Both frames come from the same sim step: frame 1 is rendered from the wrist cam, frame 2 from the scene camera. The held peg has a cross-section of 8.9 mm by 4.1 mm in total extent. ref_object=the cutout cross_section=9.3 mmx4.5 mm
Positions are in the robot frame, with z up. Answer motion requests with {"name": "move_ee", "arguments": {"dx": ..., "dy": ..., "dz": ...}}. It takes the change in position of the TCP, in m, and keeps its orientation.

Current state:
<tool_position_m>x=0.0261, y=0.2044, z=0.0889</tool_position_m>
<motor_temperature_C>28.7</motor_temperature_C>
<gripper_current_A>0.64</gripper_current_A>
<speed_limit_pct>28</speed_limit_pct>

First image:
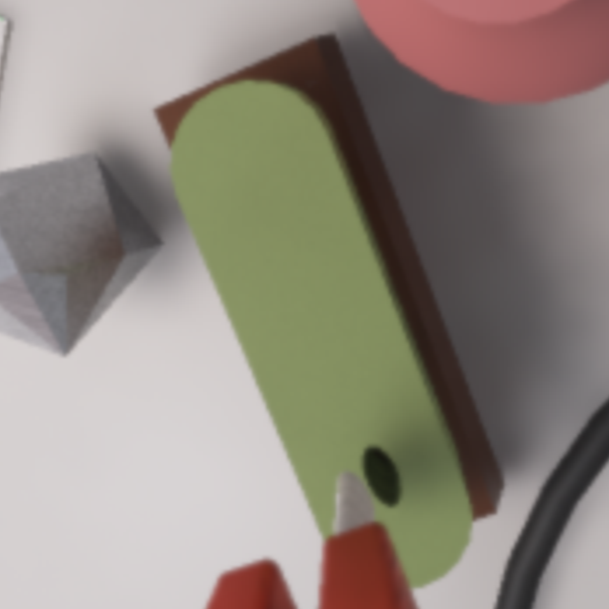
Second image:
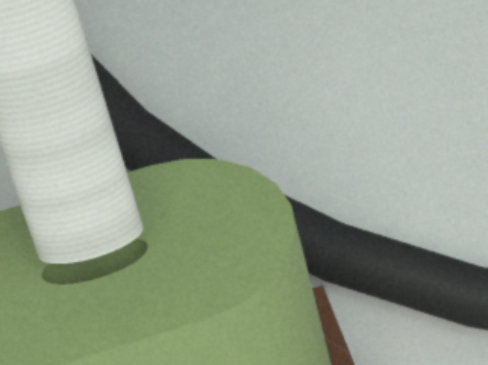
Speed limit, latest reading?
28%
